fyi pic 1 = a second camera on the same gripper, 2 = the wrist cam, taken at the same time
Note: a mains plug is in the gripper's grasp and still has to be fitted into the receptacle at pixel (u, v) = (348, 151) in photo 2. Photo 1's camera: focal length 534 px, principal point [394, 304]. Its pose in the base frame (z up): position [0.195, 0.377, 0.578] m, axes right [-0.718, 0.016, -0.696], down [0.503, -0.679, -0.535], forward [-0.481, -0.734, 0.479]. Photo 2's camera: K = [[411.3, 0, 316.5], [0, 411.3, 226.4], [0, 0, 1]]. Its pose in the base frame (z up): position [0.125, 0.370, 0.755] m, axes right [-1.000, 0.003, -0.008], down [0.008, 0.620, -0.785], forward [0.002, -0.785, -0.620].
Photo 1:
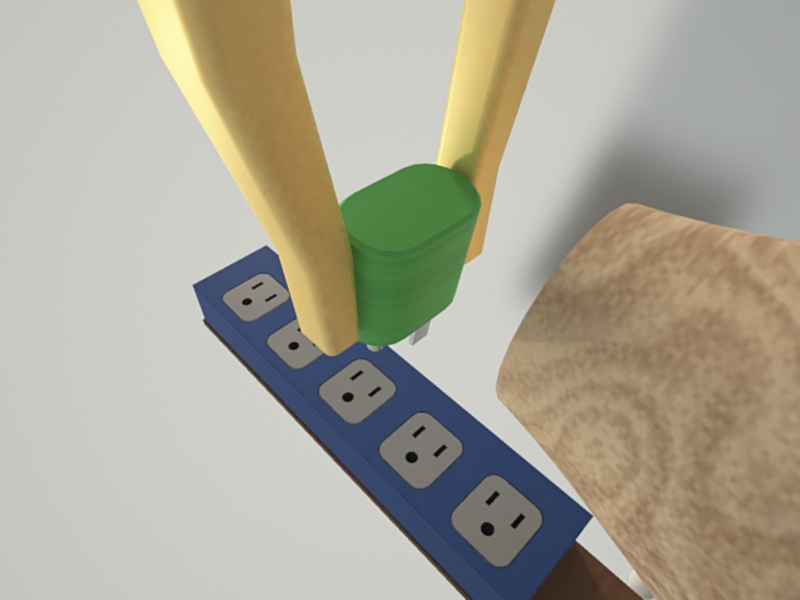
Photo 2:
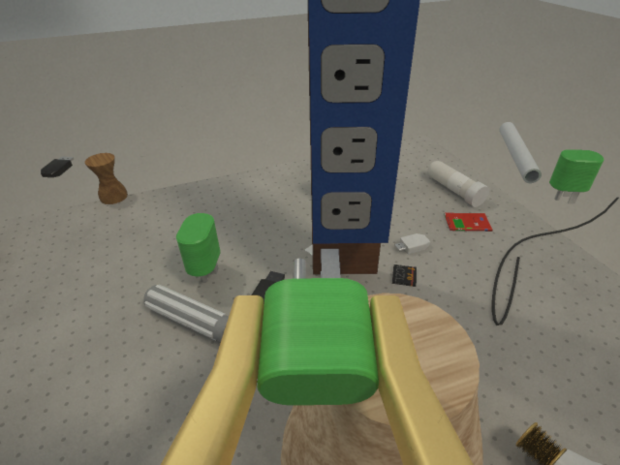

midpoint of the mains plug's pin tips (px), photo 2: [315, 261]
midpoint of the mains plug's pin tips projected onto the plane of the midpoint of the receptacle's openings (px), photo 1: [387, 473]
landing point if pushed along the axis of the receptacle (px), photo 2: [315, 148]
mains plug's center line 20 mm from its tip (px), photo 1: [397, 290]
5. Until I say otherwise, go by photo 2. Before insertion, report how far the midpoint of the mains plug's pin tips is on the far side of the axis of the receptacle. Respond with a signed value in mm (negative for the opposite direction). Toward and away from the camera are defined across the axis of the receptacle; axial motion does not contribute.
-3.1
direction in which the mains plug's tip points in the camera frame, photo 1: [-0.10, 0.63, 0.77]
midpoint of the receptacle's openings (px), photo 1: [421, 448]
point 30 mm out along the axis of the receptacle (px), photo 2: [352, 179]
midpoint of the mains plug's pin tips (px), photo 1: [390, 334]
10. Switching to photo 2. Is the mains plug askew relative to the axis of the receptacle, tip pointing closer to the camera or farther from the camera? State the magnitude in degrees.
6 degrees closer
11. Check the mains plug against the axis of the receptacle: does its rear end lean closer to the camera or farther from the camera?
farther
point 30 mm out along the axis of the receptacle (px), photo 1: [425, 411]
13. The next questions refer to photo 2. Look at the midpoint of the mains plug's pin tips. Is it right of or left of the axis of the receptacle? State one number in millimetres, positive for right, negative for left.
-18.0
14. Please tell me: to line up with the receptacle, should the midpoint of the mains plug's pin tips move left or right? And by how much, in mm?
18.0 mm right
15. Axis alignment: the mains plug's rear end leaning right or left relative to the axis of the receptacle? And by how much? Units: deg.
0 degrees
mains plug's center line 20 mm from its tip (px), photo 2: [316, 305]
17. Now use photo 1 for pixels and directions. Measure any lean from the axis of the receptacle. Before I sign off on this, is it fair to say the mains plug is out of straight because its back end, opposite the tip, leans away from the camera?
No
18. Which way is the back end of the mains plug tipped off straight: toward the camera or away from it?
The back end is tipped toward the camera.
